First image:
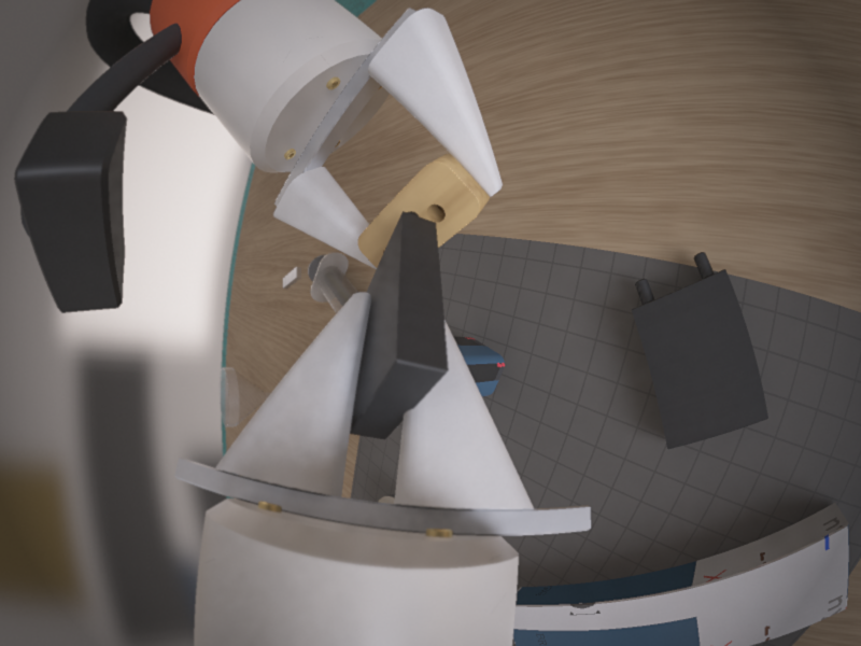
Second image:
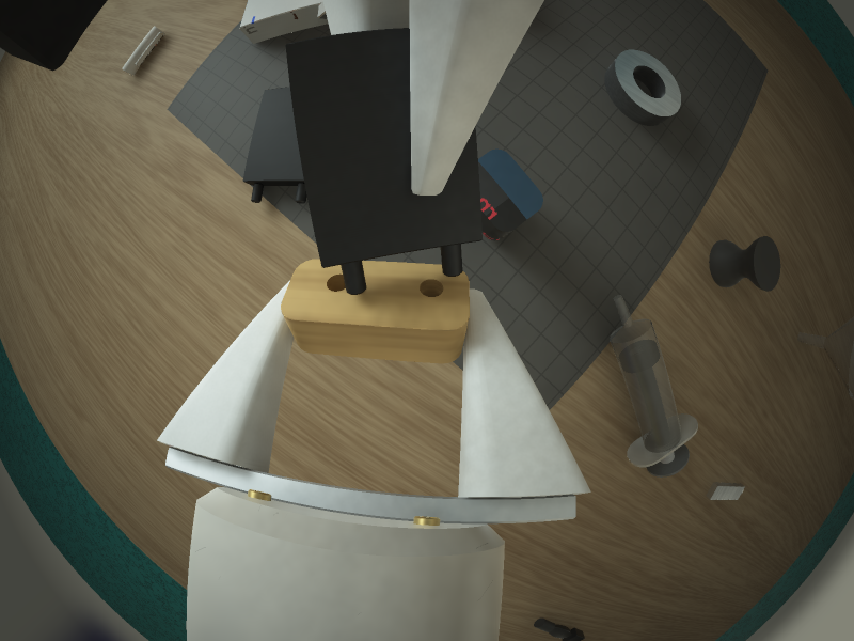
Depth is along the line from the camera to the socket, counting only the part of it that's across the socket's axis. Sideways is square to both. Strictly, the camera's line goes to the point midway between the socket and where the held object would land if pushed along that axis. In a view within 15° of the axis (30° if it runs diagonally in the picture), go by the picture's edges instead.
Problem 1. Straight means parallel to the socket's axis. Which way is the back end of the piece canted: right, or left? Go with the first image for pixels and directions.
It's canted right.

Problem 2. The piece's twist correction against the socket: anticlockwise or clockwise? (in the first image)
The twist correction is clockwise.

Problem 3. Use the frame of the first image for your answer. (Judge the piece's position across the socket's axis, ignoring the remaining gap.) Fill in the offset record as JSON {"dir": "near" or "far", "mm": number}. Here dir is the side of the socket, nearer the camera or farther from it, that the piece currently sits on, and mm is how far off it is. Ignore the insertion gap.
{"dir": "far", "mm": 5.9}

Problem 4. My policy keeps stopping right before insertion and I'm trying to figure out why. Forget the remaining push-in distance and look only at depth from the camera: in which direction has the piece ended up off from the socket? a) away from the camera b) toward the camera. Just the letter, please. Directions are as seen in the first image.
a

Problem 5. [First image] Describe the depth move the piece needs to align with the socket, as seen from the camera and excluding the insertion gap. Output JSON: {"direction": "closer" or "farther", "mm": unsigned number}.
{"direction": "closer", "mm": 5.9}

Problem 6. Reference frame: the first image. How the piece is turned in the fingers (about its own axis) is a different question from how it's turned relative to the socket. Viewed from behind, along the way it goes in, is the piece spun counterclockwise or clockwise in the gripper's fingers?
clockwise

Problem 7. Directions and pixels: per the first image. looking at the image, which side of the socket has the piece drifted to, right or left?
left

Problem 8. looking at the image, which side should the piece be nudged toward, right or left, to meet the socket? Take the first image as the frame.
right
